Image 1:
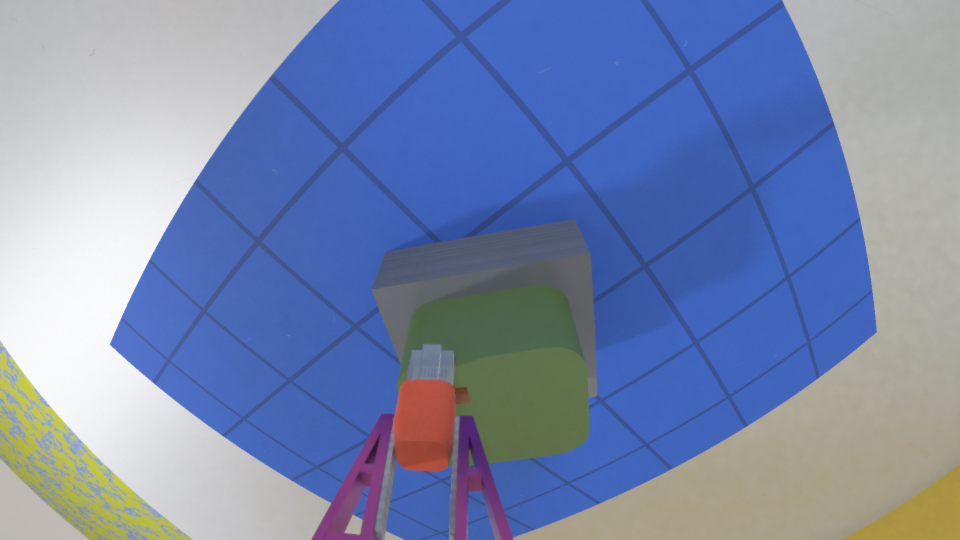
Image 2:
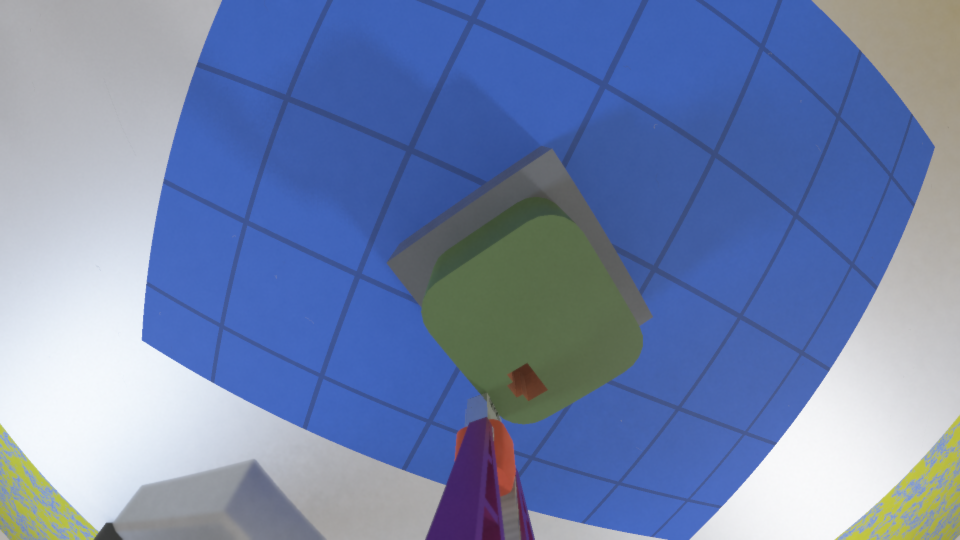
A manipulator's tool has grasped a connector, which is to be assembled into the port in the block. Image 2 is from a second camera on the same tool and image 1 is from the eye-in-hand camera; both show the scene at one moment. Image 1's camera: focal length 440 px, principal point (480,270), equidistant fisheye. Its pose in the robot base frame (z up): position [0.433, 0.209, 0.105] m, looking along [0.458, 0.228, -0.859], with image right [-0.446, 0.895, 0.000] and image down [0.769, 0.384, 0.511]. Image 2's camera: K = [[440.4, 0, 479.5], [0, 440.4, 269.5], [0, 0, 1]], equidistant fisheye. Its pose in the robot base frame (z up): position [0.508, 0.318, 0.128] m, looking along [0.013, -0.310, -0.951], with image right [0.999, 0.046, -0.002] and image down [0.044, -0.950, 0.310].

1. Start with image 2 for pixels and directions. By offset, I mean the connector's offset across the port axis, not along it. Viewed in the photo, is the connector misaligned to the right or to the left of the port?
Left

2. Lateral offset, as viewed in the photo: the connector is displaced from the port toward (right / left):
Left

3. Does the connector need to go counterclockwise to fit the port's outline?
Yes

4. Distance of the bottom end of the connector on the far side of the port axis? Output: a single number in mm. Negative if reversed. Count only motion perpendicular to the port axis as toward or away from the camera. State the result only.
8.5

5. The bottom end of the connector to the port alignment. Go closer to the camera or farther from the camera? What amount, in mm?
Closer, 8.5 mm
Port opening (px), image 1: (449,397)
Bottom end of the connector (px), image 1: (433,358)
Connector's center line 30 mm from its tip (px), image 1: (423,444)
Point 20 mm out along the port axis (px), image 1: (445,450)
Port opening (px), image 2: (527,382)
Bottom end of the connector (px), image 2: (484,409)
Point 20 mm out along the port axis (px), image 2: (534,422)
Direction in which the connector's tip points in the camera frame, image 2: [0.00, -0.31, 0.95]
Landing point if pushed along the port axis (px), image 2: (484,408)
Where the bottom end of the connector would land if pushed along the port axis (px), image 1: (433,358)
